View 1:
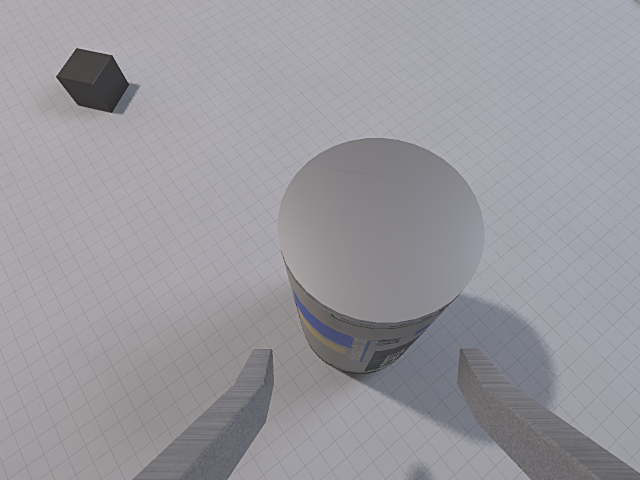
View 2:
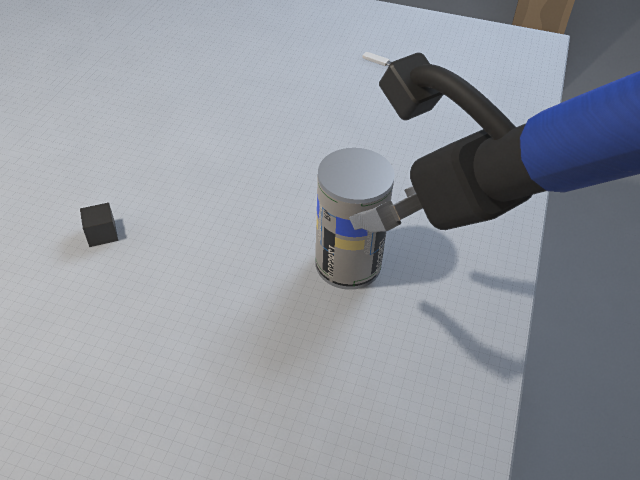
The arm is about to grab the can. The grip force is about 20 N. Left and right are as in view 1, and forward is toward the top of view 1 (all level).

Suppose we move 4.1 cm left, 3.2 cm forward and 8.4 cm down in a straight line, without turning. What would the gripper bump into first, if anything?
The can
